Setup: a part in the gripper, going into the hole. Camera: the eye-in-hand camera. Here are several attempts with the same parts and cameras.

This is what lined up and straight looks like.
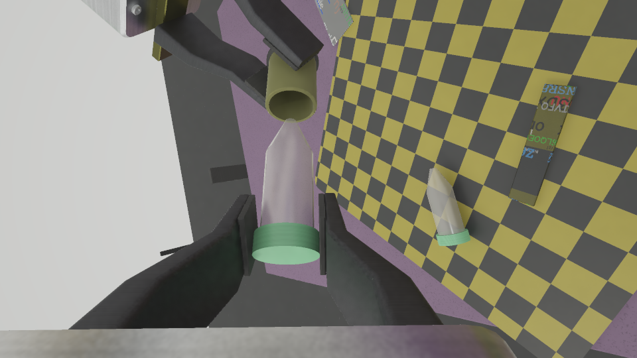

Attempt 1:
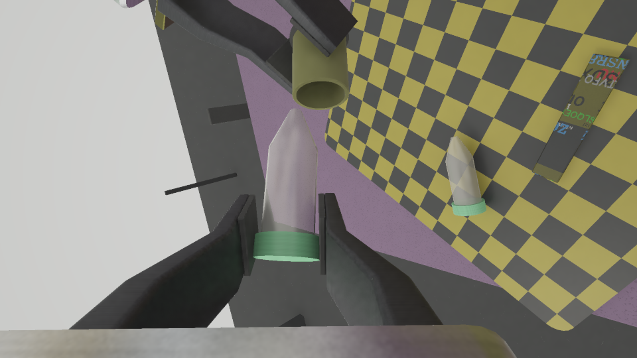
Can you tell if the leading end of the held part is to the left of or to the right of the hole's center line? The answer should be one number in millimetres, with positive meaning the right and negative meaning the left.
-11
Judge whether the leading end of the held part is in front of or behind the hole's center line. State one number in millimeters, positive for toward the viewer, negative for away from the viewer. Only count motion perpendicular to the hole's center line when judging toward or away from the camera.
-3

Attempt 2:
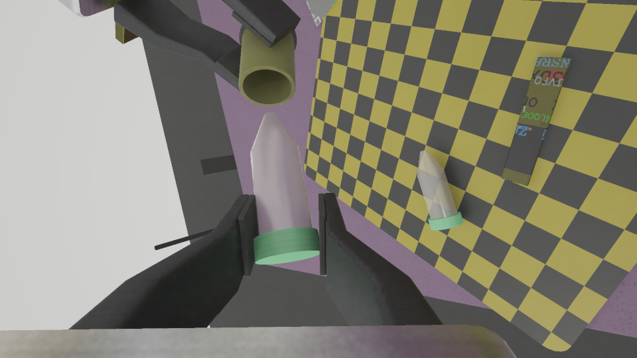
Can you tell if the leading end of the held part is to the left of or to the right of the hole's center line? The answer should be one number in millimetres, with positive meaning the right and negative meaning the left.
1
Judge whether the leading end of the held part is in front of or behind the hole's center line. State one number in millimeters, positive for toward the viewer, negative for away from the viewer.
-7

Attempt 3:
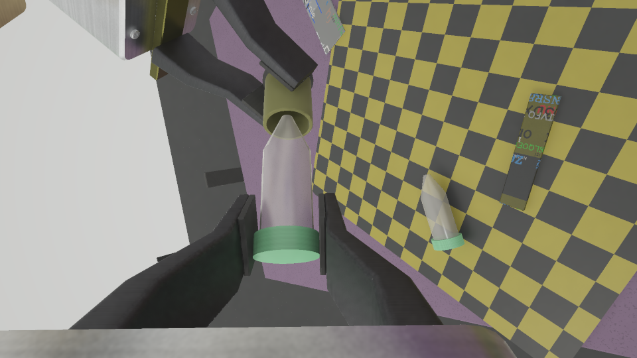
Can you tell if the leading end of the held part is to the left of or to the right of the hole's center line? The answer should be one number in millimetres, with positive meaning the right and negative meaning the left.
0
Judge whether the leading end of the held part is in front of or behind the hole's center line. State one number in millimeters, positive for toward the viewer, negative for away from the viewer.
12
